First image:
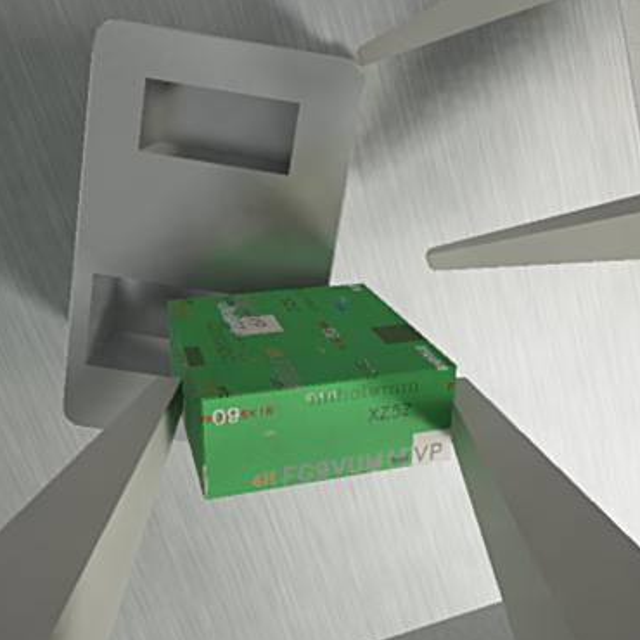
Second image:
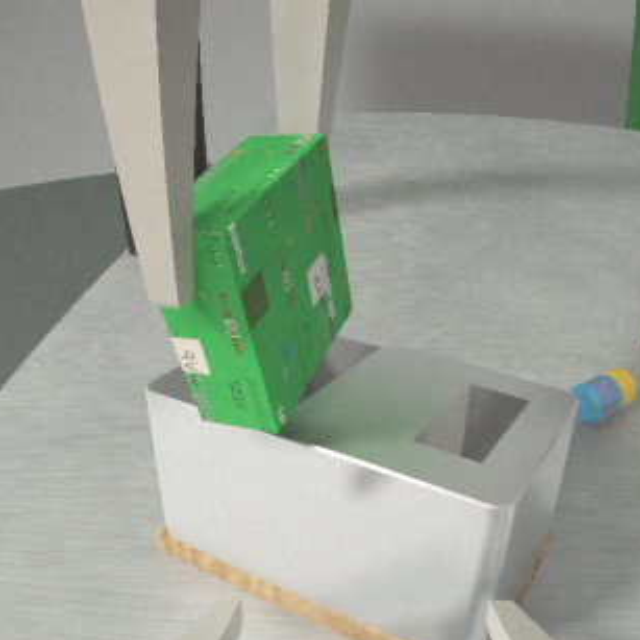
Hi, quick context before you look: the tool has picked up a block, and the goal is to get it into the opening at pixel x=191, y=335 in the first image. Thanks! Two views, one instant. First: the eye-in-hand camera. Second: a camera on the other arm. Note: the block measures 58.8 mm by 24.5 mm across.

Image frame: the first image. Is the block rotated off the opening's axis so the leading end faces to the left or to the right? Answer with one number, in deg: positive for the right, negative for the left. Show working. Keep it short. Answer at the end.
Leading end at [269, 329]
50 mm back along its center line: [318, 407]
If it were straight, that would be at [257, 400]
The difference has a component of 61.0 px to the right
At about 4.24 px/mm, that's 61.0 / 4.24 = 14.4 mm
Its rear end leans asin(14.4 / 50) = 17° that way, so its leading end points to the left
So: -17
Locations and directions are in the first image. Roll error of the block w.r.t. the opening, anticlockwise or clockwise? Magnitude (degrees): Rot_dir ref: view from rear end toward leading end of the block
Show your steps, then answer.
Across its leading end, its midline runs from [170, 340] to [360, 320]
Matched to the opening, that would run from [171, 324] to [359, 334]
So it's rolled about 9° anticlockwise
So: Anticlockwise, 9°
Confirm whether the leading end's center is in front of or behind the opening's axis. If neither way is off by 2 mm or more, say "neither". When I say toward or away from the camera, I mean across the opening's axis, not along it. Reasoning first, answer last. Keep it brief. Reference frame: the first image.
The first image: leading end at [269, 329], opening at [191, 335]
The second image: leading end at [282, 361], opening at [297, 368]
Let g be the gap along the axis, d the offset away from the first image's camera, and s the offset to the right in the first image
s ≈ 22.3 mm
In the first image it looks -10.7 mm out along the axis: 0.37 g + 0.92 d - 0.12 s = -10.7
In the second image it looks 2.1 mm out along the axis: 0.91 g + 0.29 d - 0.31 s = 2.1
Solving: g = 14.5 mm, d = -14.6 mm
So: In front
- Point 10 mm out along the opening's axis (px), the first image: [186, 346]
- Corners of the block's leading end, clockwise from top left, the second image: [286, 304], [351, 311], [277, 433], [204, 421]
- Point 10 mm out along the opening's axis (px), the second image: [297, 341]
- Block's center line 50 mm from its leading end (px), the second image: [247, 216]
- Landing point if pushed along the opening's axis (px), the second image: [283, 403]
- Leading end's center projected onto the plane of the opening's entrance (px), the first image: [271, 314]
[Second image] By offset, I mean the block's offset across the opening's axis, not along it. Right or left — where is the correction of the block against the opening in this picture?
Right
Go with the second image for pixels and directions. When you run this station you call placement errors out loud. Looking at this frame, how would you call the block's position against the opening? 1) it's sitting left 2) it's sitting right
1
